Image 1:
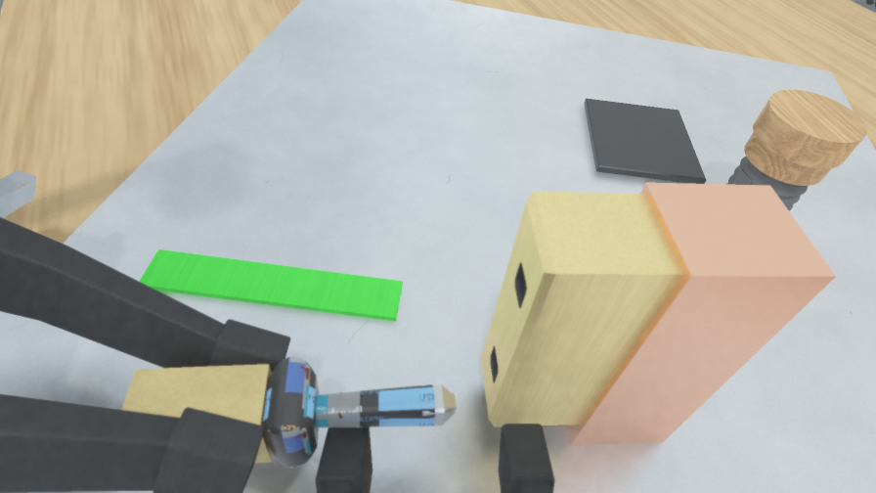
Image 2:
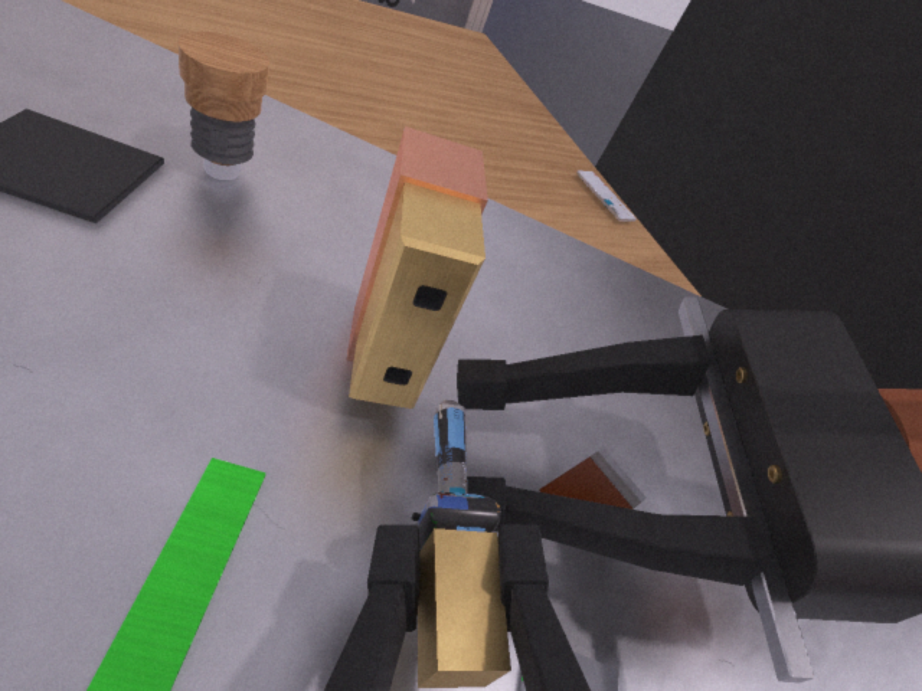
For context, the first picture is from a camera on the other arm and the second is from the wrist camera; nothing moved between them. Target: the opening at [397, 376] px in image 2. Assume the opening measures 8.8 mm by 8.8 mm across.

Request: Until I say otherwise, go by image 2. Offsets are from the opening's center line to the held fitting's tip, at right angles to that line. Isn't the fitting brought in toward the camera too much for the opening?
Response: Yes
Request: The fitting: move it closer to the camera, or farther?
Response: Farther
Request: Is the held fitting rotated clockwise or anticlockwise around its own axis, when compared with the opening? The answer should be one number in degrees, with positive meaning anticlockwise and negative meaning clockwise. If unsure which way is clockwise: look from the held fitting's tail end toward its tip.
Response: 2
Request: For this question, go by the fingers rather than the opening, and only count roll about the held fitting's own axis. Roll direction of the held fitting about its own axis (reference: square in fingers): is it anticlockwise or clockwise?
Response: clockwise
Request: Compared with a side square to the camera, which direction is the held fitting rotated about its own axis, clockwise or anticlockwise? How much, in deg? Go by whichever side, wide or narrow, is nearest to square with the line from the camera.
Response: clockwise, 18°
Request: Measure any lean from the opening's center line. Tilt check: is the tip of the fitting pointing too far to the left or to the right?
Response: left
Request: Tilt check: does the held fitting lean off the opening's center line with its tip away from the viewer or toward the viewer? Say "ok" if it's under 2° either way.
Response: ok
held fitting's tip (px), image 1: (454, 404)
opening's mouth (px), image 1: (494, 364)
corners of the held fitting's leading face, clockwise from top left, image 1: (454, 393), (456, 407), (454, 414), (453, 400)
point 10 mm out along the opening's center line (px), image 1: (459, 365)
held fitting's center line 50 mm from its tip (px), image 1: (252, 414)
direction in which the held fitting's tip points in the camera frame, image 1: [0.99, -0.01, 0.13]
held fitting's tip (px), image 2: (448, 403)
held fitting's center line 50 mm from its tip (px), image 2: (456, 560)
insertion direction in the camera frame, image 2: [-0.03, -0.74, 0.68]
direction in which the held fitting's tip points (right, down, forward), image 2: [-0.06, -0.74, 0.67]
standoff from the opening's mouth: 1.37 cm
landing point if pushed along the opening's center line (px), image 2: (448, 370)
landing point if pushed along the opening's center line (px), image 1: (507, 402)
